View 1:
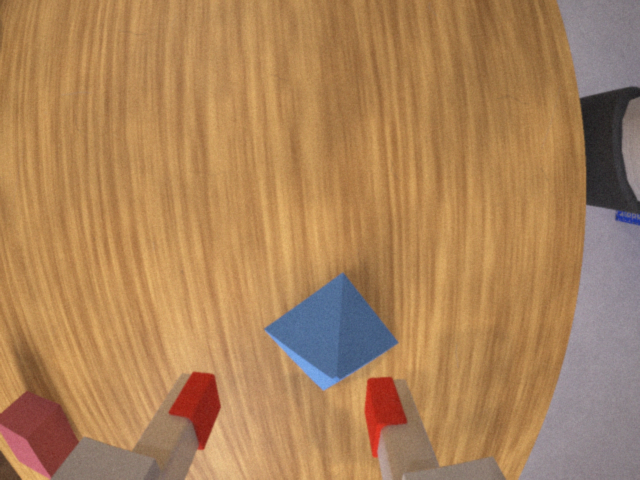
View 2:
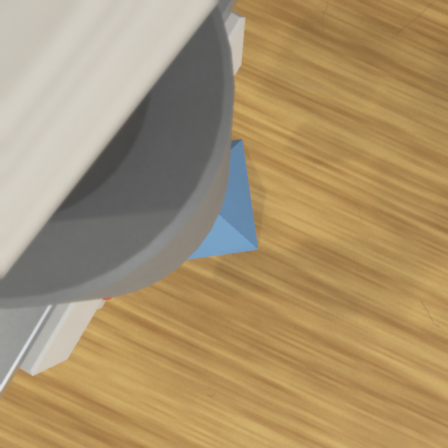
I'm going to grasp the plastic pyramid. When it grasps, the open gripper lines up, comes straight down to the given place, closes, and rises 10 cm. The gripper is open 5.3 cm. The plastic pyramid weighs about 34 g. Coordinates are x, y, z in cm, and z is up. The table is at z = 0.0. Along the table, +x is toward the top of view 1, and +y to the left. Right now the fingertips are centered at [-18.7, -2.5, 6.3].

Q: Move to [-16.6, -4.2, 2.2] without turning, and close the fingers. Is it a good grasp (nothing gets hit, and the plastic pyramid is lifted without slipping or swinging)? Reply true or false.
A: false
